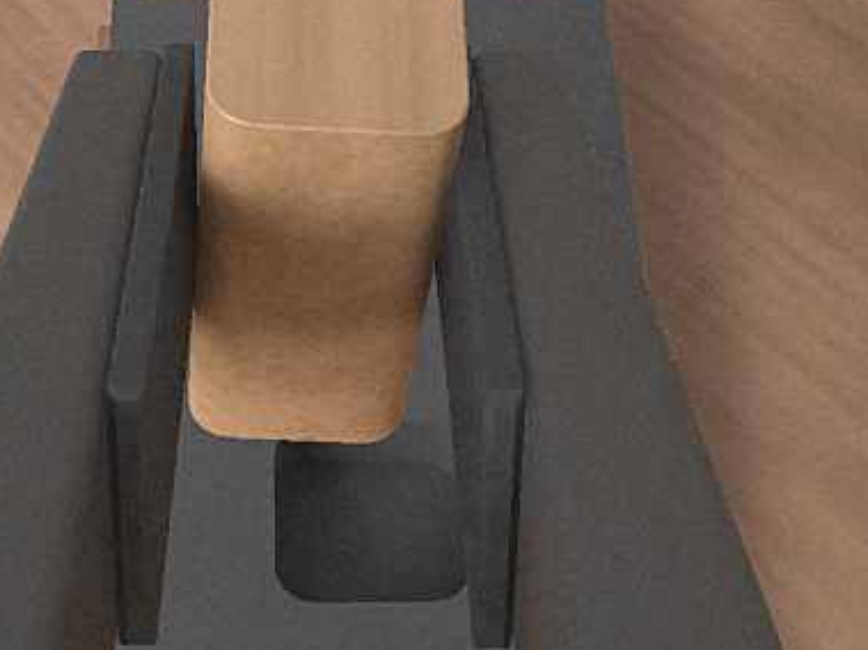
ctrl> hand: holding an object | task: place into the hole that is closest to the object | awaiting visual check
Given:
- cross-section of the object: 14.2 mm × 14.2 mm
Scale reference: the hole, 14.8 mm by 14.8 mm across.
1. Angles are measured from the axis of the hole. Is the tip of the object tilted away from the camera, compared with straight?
No

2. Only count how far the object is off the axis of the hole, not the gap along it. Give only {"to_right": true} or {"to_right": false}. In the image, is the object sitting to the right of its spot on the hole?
{"to_right": false}

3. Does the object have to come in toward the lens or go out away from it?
in

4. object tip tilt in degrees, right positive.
-4
